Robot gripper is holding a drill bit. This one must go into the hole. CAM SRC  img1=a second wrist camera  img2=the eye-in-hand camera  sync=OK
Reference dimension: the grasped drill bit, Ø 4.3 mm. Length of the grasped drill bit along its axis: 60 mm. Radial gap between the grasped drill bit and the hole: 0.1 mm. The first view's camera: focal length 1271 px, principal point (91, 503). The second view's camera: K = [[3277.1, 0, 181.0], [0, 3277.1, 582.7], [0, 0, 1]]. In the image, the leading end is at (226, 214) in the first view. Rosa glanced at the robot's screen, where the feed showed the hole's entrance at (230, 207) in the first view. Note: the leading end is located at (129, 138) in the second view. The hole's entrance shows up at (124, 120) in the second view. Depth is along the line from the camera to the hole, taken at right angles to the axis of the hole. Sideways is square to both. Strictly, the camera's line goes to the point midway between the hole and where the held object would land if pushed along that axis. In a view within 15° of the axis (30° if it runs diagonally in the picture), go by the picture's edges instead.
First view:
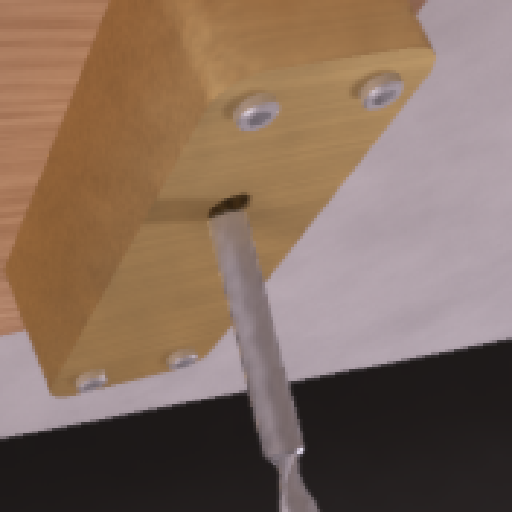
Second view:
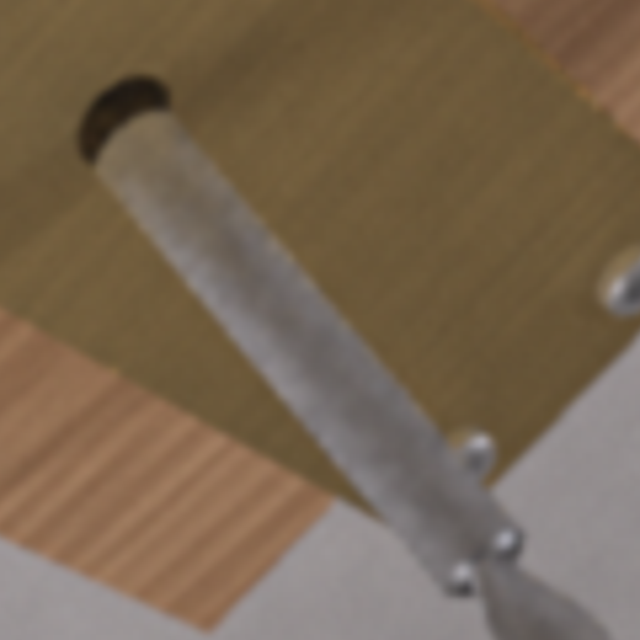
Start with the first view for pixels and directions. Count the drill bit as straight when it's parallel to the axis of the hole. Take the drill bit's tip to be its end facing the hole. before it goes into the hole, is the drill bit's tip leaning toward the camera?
yes

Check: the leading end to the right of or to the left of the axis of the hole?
Left

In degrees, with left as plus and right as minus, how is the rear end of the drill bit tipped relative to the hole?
+9°

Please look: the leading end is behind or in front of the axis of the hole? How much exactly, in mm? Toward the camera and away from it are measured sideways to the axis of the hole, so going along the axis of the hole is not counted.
0.2 mm behind
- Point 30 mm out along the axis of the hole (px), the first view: (338, 459)
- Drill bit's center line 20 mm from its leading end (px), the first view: (270, 395)
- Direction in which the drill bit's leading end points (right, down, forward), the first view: [-0.23, -0.97, 0.06]
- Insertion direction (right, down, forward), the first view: [-0.34, -0.91, 0.23]
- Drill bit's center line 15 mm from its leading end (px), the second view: (326, 373)
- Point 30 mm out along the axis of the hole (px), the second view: (506, 550)
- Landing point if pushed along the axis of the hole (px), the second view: (124, 132)
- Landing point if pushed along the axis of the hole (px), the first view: (224, 210)
